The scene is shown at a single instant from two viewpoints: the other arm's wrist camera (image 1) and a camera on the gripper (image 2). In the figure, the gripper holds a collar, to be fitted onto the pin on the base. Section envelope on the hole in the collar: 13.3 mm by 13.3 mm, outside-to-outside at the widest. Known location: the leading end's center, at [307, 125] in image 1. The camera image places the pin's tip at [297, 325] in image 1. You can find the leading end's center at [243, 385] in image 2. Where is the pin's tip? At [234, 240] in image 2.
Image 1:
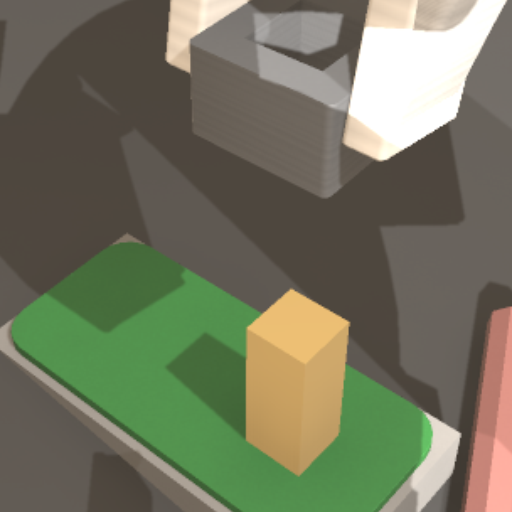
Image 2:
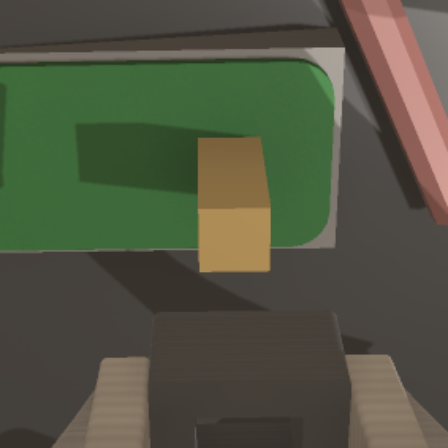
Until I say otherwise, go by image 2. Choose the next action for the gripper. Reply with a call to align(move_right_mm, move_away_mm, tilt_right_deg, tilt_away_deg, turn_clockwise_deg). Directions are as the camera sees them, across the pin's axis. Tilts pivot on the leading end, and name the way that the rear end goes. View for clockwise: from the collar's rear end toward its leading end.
align(0.2, 0.3, 0, 0, 0)

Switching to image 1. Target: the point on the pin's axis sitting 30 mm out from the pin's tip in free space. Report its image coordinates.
[304, 192]

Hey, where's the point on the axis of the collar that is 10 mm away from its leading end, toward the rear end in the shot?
[310, 68]

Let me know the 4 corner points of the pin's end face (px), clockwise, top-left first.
[246, 328], [291, 288], [349, 322], [305, 364]

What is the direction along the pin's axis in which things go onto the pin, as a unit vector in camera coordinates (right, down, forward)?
[0.07, 0.75, 0.65]

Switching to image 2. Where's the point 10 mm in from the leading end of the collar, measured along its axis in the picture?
[246, 431]

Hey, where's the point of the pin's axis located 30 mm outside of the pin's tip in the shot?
[241, 335]

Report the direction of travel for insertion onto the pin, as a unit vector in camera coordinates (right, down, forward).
[0.01, -0.45, 0.89]

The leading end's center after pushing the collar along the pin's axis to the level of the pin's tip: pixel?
[233, 239]

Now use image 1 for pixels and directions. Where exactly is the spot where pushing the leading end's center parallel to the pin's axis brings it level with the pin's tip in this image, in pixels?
[297, 323]

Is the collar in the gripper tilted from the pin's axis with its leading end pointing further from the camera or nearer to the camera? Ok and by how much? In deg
0°

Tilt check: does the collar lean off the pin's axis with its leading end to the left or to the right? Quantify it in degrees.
0°
